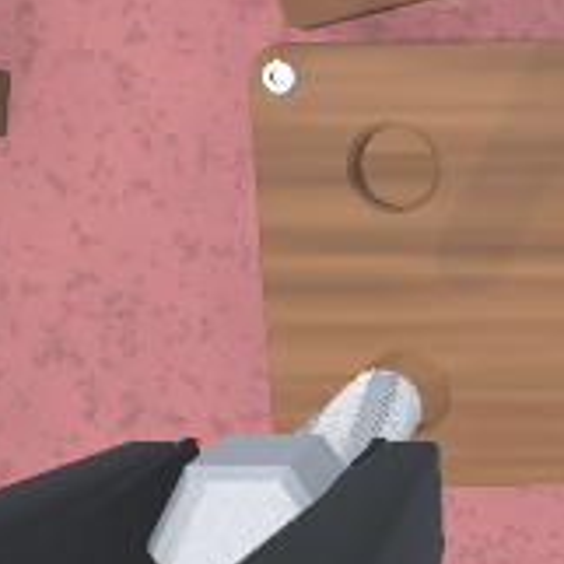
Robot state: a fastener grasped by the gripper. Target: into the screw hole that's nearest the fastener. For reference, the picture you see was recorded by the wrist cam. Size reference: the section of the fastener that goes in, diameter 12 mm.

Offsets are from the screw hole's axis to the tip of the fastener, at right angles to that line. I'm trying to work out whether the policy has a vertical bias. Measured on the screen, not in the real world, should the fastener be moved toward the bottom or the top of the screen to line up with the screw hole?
Bottom
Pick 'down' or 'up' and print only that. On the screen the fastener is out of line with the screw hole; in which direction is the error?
up
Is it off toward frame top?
Yes
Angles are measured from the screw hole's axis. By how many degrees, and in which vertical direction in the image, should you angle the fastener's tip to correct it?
3.4° down
